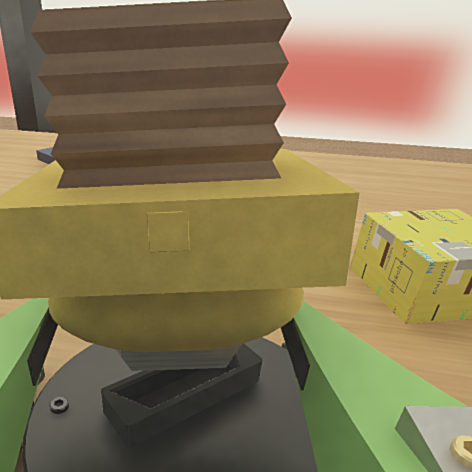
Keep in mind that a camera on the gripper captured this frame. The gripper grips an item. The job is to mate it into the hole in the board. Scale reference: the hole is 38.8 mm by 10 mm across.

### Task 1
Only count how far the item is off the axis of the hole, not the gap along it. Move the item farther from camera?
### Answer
Yes
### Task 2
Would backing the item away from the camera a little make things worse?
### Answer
No
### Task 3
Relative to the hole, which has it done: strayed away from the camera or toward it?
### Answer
toward
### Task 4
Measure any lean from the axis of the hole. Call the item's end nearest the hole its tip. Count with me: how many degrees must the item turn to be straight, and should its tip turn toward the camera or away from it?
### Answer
7 degrees, away from the camera.
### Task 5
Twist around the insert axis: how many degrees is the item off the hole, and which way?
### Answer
34°, clockwise
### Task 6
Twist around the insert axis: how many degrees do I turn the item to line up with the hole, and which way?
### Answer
34°, counterclockwise
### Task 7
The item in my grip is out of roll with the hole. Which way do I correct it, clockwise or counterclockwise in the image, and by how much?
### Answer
Counterclockwise, by 34°.
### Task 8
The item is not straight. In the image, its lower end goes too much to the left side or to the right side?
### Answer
right
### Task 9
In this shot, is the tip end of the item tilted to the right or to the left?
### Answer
It's tilted to the right.
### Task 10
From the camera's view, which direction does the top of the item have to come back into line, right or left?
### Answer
Right
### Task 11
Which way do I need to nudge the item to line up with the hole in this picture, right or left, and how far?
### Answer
Right, 2.0 mm
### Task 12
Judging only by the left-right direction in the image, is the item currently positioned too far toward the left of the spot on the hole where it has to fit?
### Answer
Yes
